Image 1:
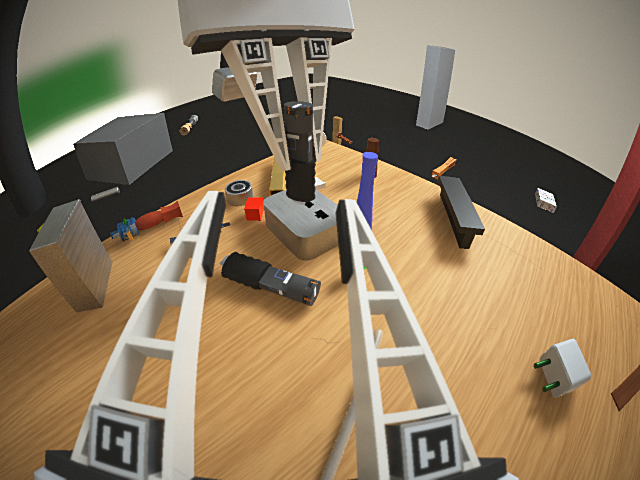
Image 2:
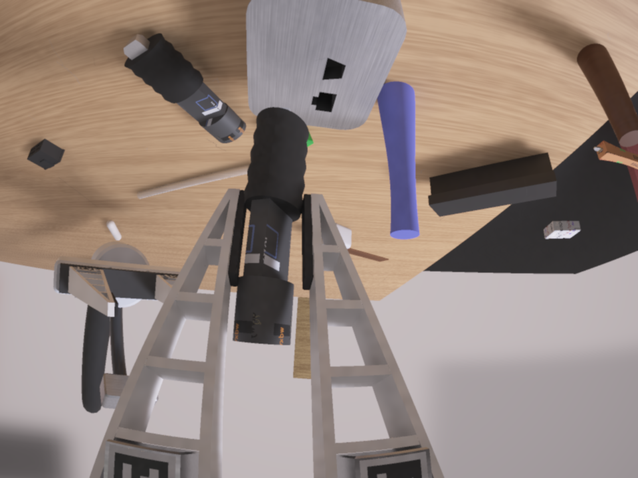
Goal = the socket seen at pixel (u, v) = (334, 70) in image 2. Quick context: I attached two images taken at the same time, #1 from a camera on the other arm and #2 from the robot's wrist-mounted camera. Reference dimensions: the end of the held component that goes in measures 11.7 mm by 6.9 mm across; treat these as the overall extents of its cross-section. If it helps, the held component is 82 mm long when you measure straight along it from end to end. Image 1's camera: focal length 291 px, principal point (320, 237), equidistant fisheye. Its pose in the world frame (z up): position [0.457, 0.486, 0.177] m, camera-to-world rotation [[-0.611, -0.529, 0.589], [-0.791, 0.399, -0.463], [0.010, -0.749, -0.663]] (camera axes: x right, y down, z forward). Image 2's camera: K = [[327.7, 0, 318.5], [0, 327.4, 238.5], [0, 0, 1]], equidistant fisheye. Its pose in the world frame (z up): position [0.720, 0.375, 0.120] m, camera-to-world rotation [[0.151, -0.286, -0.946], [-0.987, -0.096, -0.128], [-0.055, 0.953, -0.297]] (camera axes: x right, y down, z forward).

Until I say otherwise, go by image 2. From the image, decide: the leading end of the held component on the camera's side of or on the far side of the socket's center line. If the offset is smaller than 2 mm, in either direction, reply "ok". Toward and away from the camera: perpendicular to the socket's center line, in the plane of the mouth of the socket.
far side

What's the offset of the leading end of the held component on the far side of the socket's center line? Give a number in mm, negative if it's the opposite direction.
11

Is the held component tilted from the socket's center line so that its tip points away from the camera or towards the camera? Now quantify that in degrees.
0°

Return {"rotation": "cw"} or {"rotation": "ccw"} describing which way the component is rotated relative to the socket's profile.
{"rotation": "ccw"}

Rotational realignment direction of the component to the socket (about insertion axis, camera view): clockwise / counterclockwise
clockwise
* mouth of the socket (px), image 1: (308, 204)
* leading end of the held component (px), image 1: (300, 202)
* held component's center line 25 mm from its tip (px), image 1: (300, 175)
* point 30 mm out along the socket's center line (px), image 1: (308, 174)
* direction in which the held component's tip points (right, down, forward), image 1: [-0.01, 0.75, 0.66]
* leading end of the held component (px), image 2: (285, 113)
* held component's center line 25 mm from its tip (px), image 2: (277, 169)
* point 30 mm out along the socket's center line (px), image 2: (331, 132)
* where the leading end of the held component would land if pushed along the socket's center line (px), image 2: (289, 85)
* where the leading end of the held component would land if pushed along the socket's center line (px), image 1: (301, 216)
